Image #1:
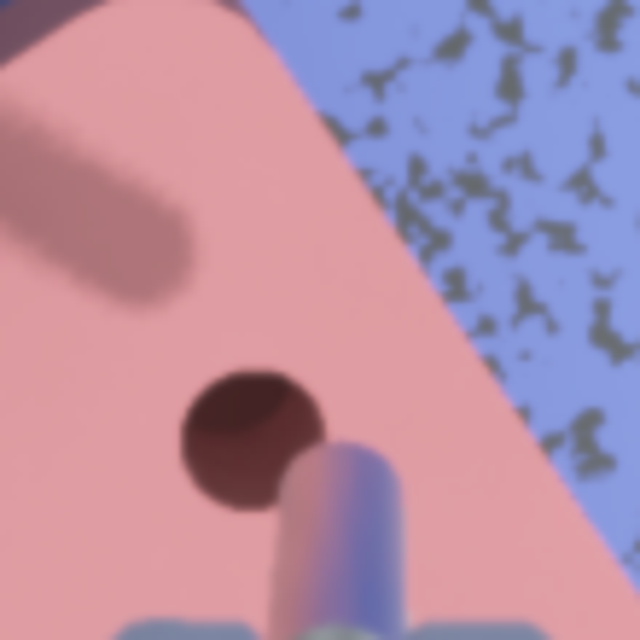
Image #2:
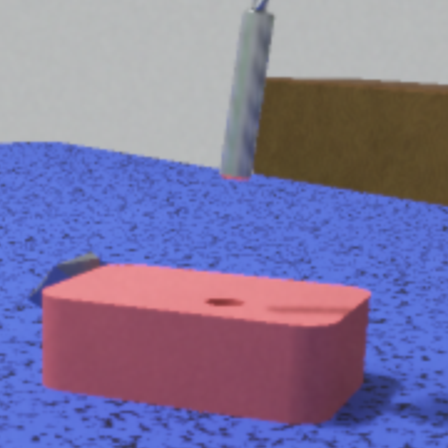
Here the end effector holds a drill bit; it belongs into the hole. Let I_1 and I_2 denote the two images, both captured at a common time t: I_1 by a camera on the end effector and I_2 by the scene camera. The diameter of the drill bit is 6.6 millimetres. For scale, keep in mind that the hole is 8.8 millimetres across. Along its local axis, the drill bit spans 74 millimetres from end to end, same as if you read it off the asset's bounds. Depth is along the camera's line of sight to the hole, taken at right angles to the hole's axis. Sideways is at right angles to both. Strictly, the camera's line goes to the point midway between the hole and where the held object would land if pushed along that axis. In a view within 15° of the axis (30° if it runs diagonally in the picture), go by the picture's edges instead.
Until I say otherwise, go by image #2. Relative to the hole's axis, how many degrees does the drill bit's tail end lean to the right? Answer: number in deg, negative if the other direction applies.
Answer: 6
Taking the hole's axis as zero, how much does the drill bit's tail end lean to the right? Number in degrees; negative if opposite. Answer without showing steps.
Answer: 6
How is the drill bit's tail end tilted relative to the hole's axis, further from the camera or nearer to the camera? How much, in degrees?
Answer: further, 4°
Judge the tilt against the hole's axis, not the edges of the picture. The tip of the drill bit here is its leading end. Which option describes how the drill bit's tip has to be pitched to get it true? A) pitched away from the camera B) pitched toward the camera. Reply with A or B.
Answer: A
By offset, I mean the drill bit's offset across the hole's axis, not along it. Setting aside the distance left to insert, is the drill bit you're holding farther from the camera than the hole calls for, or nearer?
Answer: Nearer
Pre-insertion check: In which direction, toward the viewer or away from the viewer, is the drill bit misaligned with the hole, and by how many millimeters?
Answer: Toward the viewer, 4.3 mm
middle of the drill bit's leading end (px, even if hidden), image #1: [341, 498]
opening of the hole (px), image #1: [253, 440]
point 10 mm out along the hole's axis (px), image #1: [270, 485]
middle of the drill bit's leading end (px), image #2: [234, 179]
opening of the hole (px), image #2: [224, 302]
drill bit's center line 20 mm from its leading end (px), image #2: [249, 80]
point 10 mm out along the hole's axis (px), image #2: [227, 256]
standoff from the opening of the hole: 26.9 mm
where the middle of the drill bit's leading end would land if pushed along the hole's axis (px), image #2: [228, 306]
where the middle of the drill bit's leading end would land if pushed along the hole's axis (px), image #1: [288, 376]
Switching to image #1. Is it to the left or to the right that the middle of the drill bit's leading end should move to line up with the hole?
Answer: left
